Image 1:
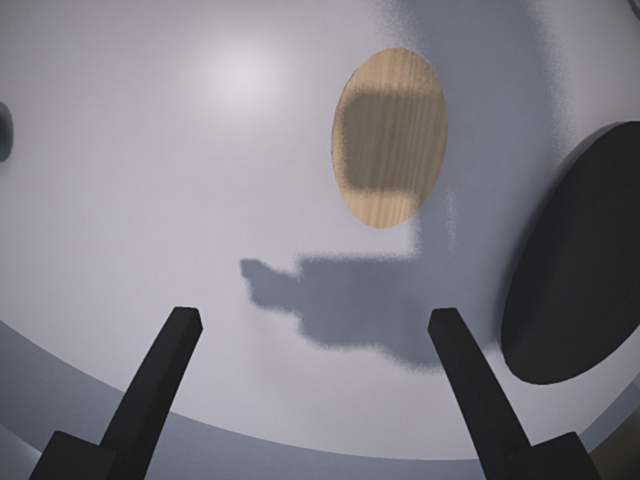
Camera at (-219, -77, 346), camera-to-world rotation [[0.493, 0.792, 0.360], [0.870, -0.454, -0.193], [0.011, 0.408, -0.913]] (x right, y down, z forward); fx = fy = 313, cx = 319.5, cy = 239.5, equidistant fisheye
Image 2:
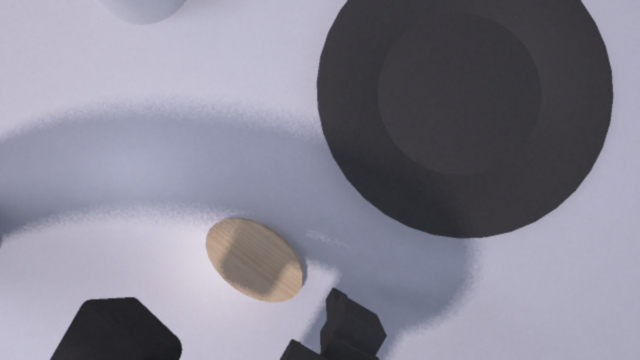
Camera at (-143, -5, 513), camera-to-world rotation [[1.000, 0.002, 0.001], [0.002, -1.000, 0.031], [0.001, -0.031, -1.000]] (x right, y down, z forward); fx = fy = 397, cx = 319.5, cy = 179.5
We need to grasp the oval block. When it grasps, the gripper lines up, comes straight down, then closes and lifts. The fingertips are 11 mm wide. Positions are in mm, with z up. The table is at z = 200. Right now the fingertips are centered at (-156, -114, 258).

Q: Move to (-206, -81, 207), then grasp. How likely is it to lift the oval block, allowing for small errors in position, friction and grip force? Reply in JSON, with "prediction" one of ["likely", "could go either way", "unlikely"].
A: {"prediction": "unlikely"}
